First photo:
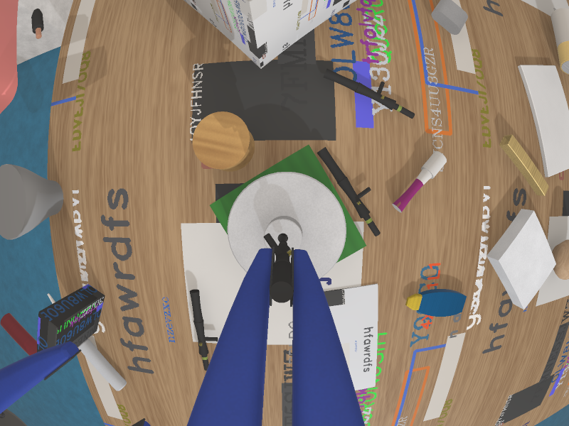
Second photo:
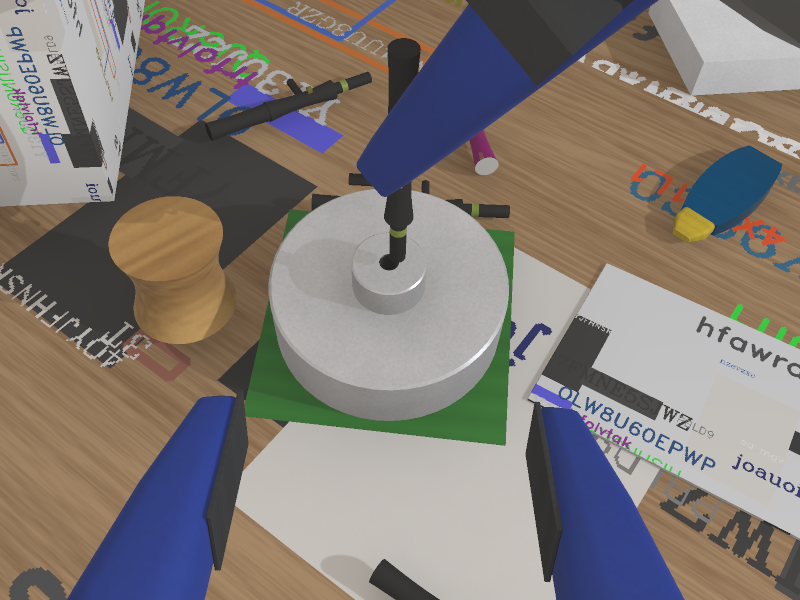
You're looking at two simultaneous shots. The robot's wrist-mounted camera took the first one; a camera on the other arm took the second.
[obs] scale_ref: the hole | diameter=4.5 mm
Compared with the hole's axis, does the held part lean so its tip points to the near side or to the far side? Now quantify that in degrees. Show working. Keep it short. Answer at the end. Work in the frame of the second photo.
Tip at (397, 256)
50 mm back along its center line: (402, 91)
If it were straight, that would be at (403, 105)
The difference has a component of 14.1 px to the far side
At about 3.79 px/mm, that's 14.1 / 3.79 = 3.7 mm
Its tail end leans asin(3.7 / 50) = 4° that way, so its tip points to the near side
So: Near side, 4°
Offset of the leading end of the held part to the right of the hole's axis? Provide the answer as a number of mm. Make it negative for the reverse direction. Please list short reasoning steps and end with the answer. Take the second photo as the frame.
Tip at (397, 256), hole at (389, 262)
Gap along the axis ≈ 3.8 mm
Pushed straight in, it lands at (397, 265)
Its miss has a component of 8.1 px right
Scale that way ≈ 4.08 px/mm
Offset = 8.1 / 4.08 = 2.0 mm
So: 2.0
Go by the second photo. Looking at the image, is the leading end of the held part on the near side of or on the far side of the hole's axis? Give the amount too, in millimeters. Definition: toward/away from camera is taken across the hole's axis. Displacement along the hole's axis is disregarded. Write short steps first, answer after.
The second photo: tip at (397, 256), hole at (389, 262)
The first photo: tip at (283, 244), hole at (282, 238)
Let g be the gap along the axis, d the offset away from the second photo's camera, and s the offset to the right in the second photo
s ≈ 2.0 mm
In the second photo it looks 1.4 mm out along the axis: 0.57 g + 0.82 d - 0.01 s = 1.4
In the first photo it looks 2.9 mm out along the axis: 0.24 g - 0.76 d + 0.6 s = 2.9
Solving: g = 3.9 mm, d = -1.0 mm
So: Near side, 1.0 mm
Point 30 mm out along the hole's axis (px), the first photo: (277, 256)
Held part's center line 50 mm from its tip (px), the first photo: (281, 280)
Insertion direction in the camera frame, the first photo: [0.06, -0.14, 0.99]
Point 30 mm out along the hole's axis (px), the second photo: (390, 182)
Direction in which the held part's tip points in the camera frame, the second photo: [-0.02, 0.59, 0.81]
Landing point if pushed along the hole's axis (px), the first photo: (283, 242)
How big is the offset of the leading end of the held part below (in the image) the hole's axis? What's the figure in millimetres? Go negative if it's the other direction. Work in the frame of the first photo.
2.2
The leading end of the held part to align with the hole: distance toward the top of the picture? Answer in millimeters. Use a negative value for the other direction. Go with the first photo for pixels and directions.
2.2
